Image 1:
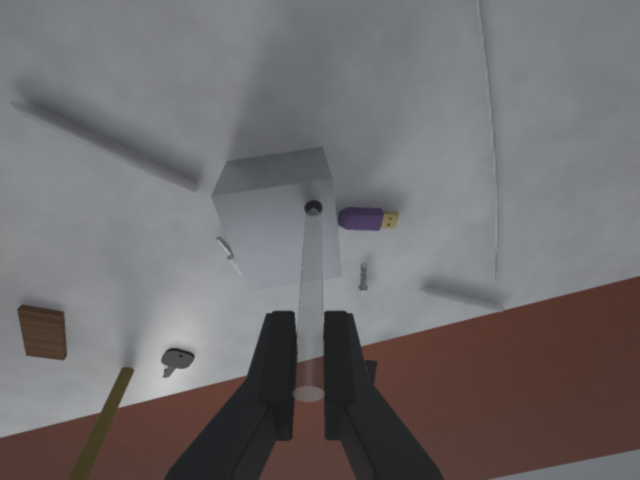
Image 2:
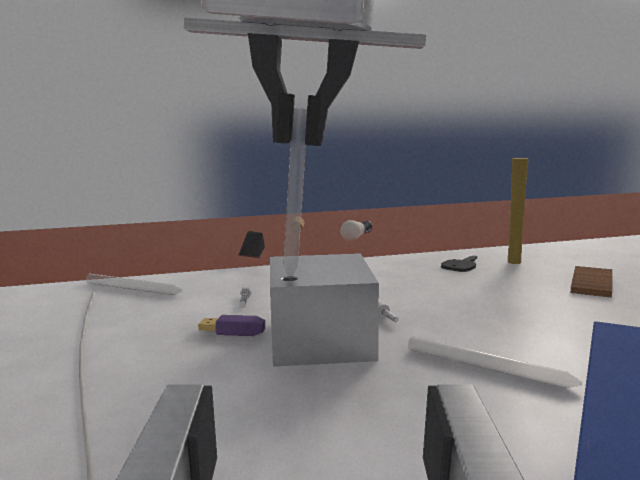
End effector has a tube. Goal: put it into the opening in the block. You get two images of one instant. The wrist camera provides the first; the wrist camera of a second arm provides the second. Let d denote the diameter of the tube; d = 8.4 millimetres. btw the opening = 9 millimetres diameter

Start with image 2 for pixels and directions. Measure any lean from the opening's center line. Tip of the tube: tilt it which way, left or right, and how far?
5° to the right
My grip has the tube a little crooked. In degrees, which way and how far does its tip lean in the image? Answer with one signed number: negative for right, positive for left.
5°
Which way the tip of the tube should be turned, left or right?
It should be turned to the right.
